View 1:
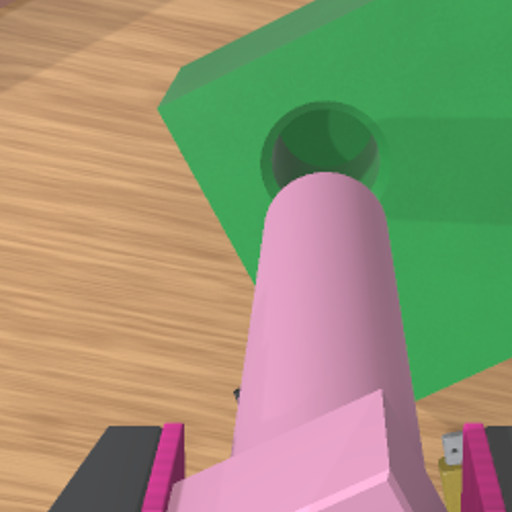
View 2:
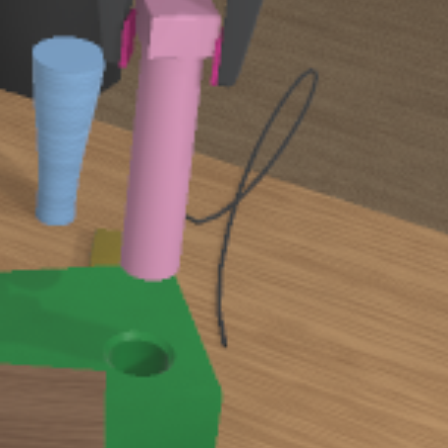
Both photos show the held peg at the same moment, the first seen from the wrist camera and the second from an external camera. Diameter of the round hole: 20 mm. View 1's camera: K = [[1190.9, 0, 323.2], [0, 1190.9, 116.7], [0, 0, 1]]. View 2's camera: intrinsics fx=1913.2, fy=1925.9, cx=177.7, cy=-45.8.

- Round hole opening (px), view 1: (325, 164)
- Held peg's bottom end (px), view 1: (325, 231)
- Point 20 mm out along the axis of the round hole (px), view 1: (325, 198)
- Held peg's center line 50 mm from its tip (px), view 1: (326, 379)
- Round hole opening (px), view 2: (139, 353)
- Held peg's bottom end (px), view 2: (149, 263)
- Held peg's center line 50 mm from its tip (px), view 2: (164, 127)
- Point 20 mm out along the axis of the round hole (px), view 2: (144, 302)
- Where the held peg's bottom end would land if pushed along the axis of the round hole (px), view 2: (139, 352)
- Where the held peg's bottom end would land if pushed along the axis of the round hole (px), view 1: (325, 166)
